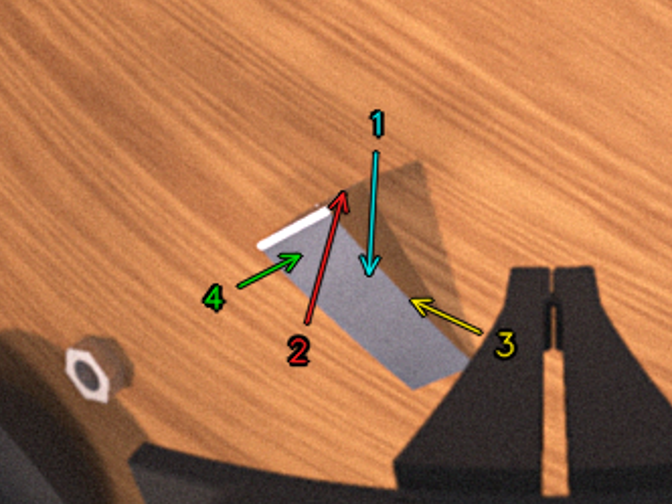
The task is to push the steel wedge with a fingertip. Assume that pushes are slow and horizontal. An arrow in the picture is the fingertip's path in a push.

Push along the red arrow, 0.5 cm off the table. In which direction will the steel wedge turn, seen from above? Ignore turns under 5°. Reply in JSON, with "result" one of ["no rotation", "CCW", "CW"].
{"result": "CW"}
